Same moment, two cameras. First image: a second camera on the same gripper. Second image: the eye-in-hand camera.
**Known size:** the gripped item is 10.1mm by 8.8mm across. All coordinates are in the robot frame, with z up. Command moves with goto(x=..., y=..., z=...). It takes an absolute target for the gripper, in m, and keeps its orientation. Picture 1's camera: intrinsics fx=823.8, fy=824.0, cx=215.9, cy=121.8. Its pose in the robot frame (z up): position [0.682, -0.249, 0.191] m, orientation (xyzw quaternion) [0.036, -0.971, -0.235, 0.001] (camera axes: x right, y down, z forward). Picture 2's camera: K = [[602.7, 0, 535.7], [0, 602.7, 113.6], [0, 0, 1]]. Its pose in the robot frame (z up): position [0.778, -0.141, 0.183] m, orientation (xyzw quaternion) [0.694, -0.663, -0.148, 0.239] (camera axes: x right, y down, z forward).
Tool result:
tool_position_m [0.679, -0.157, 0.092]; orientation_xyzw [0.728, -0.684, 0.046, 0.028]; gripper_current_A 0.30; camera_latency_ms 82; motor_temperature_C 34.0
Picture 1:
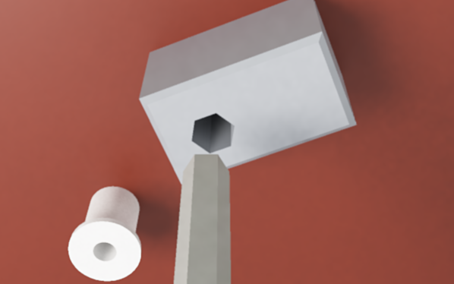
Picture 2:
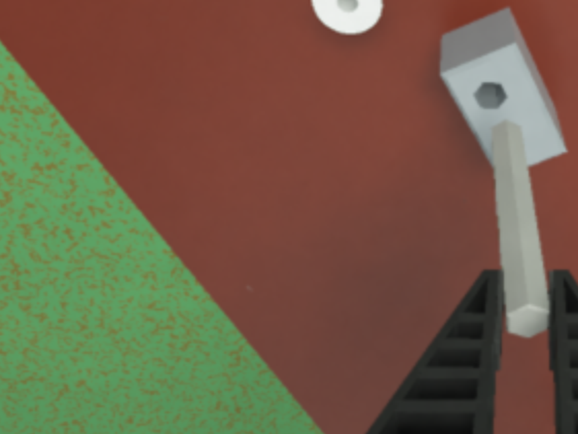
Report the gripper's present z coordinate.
0.092 m
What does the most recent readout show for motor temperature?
34.0 C
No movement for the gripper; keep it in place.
goto(x=0.679, y=-0.157, z=0.092)
